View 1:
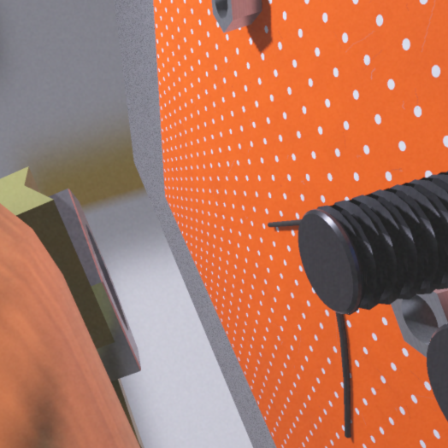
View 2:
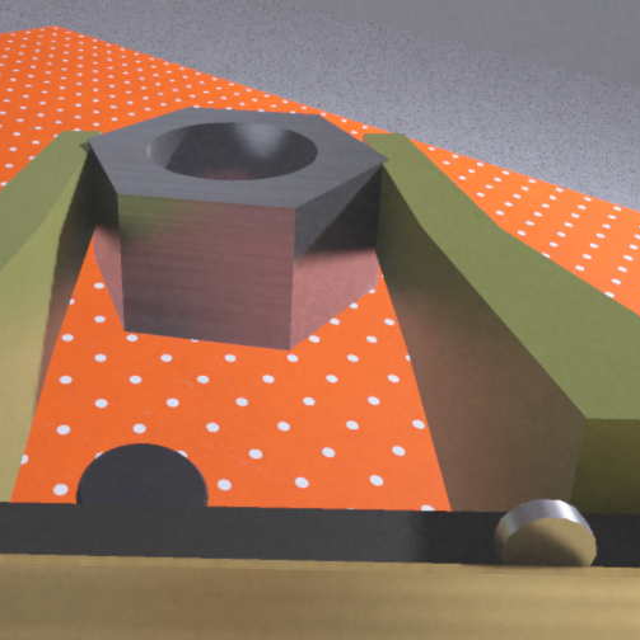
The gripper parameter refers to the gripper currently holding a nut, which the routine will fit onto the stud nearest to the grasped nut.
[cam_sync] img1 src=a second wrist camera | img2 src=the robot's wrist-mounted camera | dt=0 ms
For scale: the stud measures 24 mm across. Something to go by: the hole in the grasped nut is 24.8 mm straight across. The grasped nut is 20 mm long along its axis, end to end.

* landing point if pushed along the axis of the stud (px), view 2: (200, 489)
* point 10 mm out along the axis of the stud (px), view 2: (148, 444)
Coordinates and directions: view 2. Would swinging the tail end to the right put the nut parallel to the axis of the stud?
yes
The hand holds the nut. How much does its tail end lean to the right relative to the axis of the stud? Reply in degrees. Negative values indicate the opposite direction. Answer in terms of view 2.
-7
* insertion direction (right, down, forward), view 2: [-0.11, 0.92, 0.38]
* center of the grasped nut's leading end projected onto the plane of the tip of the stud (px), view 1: (315, 217)
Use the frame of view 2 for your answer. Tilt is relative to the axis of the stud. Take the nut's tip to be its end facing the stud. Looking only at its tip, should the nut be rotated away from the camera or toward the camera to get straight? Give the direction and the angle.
Away from the camera, 2°
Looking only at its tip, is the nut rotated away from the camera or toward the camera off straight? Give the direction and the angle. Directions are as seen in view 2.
Toward the camera, 2°
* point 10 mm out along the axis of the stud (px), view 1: (275, 275)
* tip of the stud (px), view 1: (323, 262)
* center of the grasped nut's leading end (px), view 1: (107, 276)
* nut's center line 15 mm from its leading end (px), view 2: (231, 182)
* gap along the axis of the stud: 45 mm
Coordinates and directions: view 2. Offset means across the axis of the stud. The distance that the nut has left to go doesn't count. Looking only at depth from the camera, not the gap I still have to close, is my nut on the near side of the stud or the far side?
It's on the far side.
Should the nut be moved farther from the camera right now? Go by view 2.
No
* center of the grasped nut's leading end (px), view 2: (231, 272)
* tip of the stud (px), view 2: (143, 488)
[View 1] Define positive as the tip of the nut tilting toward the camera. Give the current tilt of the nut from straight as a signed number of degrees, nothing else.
4
